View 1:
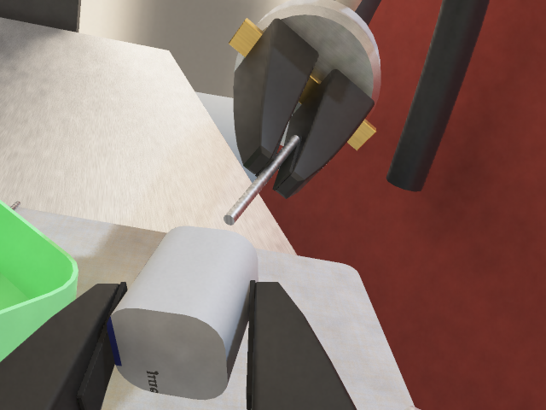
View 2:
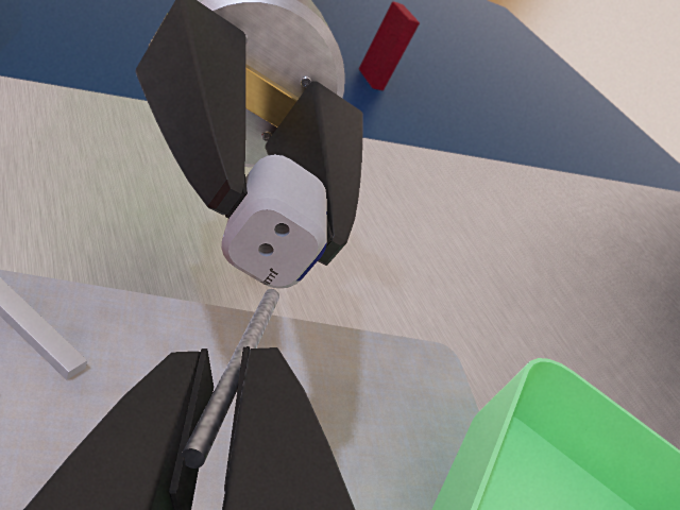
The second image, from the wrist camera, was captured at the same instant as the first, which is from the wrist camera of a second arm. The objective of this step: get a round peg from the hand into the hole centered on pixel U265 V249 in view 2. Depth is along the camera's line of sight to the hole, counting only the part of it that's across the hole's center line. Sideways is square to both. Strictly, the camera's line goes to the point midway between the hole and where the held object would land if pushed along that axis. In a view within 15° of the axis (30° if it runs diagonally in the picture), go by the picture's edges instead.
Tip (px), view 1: (229, 220)
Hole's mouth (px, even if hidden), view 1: (218, 267)
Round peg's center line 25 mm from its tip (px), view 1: (259, 182)
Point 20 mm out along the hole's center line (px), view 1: (236, 229)
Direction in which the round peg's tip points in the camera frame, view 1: [-0.38, 0.52, -0.77]
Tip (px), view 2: (272, 295)
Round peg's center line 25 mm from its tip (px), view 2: (248, 343)
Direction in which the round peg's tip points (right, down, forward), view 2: [0.10, -0.36, 0.93]
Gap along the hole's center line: 22.5 mm
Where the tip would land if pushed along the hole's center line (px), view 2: (277, 251)
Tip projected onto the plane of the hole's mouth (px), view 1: (208, 261)
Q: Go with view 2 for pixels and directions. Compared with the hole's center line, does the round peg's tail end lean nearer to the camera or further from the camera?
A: Nearer
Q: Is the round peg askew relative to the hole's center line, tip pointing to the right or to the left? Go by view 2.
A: Right
